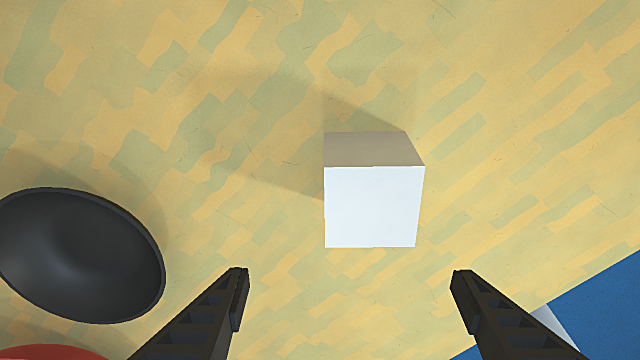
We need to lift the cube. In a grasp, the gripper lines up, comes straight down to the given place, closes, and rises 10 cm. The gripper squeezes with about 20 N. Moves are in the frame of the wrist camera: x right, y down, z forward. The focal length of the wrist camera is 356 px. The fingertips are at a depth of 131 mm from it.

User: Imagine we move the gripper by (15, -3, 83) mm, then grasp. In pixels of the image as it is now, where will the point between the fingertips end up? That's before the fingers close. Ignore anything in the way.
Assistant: (363, 234)

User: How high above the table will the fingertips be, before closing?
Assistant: 30 mm

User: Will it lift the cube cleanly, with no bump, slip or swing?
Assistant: No.

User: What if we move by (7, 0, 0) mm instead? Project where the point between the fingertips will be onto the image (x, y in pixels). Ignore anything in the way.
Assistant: (369, 277)

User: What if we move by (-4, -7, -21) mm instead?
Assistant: (341, 272)

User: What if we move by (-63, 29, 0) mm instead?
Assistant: (178, 356)

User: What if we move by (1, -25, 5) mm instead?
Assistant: (350, 208)

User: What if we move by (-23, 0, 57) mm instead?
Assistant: (296, 248)
